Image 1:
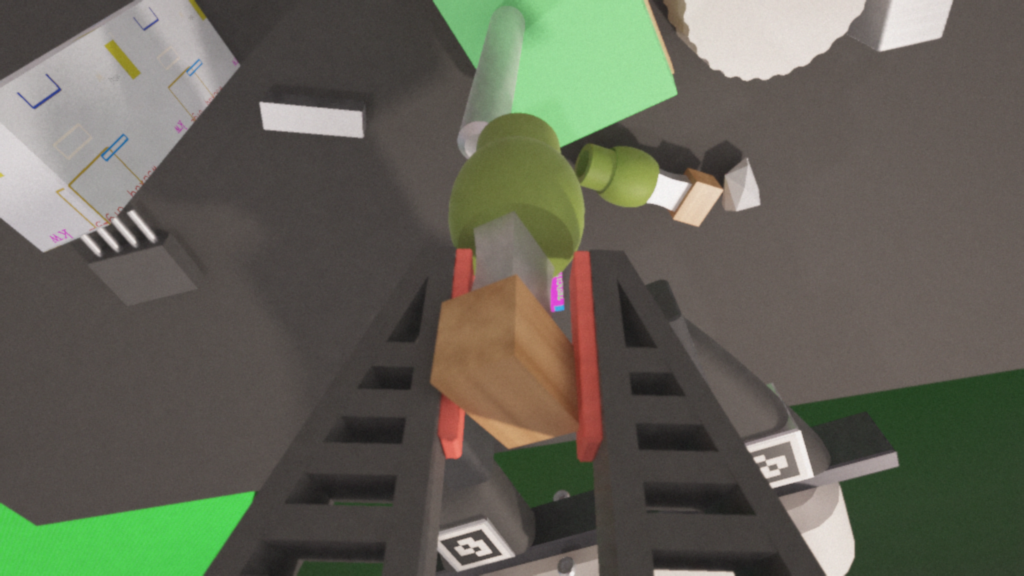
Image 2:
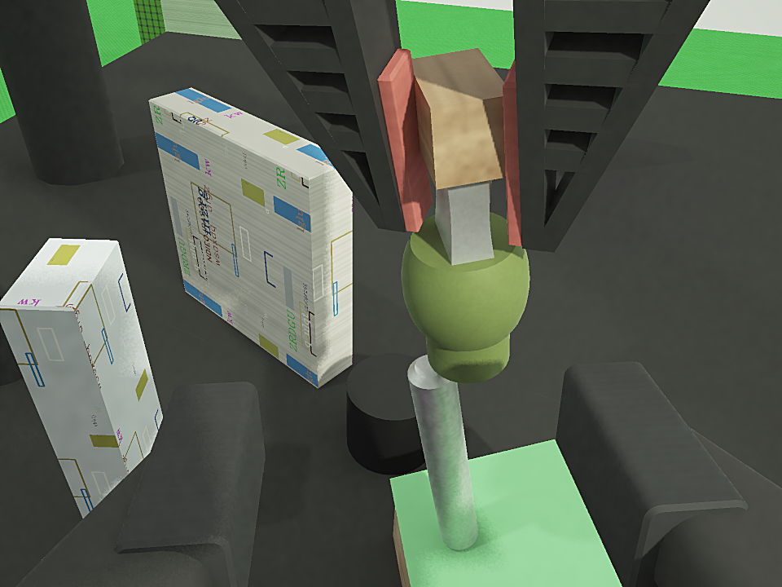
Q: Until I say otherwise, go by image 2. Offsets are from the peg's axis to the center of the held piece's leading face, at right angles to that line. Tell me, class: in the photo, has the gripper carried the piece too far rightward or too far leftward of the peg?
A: It has carried it too far rightward.

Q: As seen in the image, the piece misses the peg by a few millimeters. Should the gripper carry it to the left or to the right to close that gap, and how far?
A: To the left, 7.8 mm

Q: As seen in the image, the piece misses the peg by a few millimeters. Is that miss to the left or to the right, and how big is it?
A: To the right, 7.8 mm

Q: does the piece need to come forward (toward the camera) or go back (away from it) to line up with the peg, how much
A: back, 1.3 mm

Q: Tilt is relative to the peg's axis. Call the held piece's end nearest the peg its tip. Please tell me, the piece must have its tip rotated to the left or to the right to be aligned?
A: To the right.

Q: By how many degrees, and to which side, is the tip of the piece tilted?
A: 3° to the left
